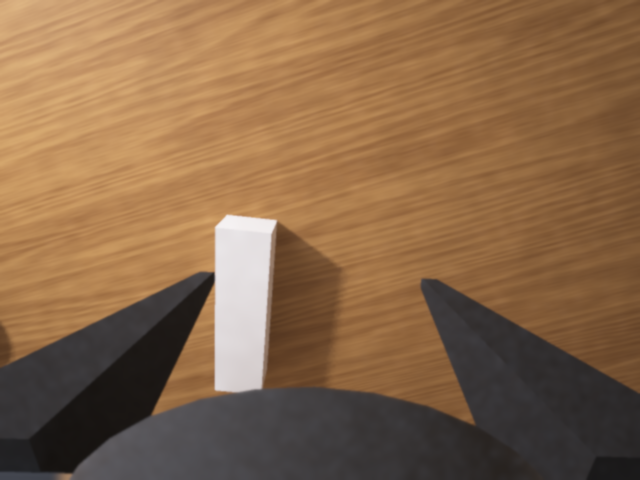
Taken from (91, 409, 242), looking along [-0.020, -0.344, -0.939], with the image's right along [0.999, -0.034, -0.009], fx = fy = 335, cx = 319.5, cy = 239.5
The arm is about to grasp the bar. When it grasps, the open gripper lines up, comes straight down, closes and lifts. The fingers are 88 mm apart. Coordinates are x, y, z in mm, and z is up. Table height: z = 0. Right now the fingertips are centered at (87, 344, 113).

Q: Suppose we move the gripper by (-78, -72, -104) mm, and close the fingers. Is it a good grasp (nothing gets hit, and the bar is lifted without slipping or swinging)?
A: Yes

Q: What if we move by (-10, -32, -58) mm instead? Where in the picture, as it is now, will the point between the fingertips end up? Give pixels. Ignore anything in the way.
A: (304, 284)

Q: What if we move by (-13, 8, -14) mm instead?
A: (288, 249)

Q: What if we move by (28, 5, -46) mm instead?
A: (369, 231)

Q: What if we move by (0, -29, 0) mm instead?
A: (320, 336)

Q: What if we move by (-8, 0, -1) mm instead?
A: (299, 278)

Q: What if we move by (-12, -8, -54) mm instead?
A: (299, 249)

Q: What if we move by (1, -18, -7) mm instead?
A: (321, 306)

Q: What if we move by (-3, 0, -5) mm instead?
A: (312, 274)
